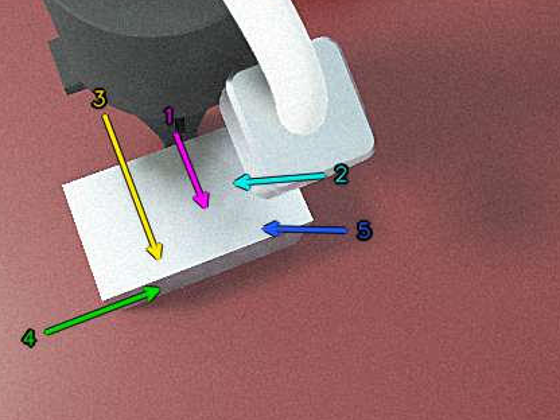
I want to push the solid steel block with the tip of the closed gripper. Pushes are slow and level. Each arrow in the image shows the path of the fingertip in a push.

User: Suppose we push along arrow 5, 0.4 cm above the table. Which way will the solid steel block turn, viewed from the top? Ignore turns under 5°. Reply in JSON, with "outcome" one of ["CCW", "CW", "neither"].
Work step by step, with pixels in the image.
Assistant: The push goes from (345, 230) to (265, 228).
In the image, it goes mostly left.
The center of mass is at (188, 216). Projected to the push's height, it's at (189, 226).
The push's line passes through the center of mass.
Pushing left, through the center of mass, slides it with almost no turn.
Answer: {"outcome": "neither"}
